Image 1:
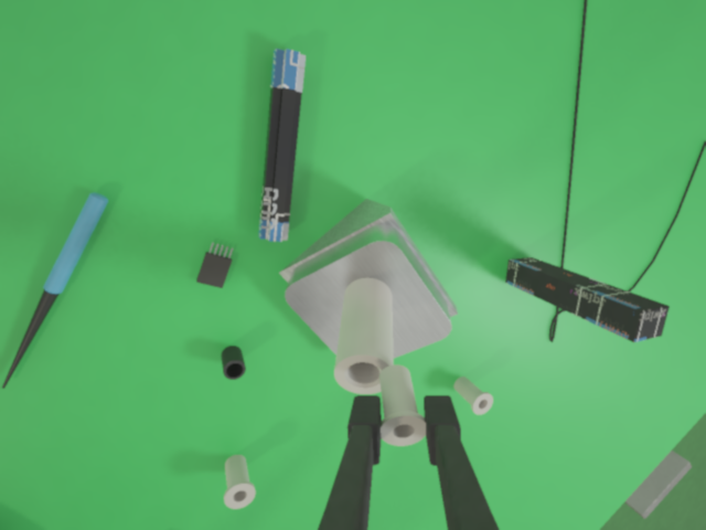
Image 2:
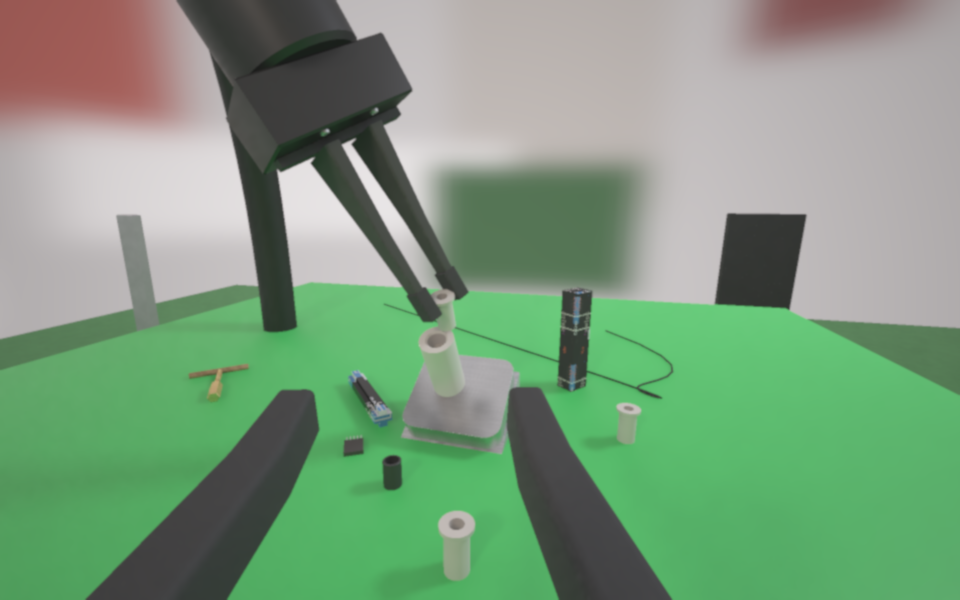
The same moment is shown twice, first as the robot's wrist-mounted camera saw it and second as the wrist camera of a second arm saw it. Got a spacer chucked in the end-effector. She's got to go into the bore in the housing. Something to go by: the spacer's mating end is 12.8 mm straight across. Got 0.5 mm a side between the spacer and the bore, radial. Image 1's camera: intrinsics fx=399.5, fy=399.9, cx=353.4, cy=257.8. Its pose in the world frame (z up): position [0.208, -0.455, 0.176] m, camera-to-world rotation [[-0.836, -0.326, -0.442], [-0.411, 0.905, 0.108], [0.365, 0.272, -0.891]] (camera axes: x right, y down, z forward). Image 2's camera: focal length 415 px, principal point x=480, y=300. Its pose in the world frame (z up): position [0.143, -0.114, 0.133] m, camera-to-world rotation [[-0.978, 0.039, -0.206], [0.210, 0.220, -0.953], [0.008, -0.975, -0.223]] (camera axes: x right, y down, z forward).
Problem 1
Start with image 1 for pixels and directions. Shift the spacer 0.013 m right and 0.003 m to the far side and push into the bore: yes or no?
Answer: No. That move goes the wrong way. Swing the spacer's back end 6 degrees left and 3 degrees to the far side, pivoting on its leading end. Shift the spacer 0.013 m left and 0.003 m to the far side. Then guide it straight in.
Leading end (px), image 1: x=394, y=375
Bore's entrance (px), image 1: x=363, y=375
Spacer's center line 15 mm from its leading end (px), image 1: x=399, y=406
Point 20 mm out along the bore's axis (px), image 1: x=361, y=417
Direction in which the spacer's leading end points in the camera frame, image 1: [-0.04, -0.52, 0.85]
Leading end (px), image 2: x=447, y=325
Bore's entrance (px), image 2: x=436, y=339
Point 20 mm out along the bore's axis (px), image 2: x=430, y=319
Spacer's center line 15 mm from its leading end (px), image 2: x=444, y=309
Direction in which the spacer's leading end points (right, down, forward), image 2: [0.09, 0.81, 0.58]
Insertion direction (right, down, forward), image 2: [0.13, 0.73, 0.67]
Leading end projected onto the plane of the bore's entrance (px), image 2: x=447, y=327
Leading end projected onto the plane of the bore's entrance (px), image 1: x=394, y=372
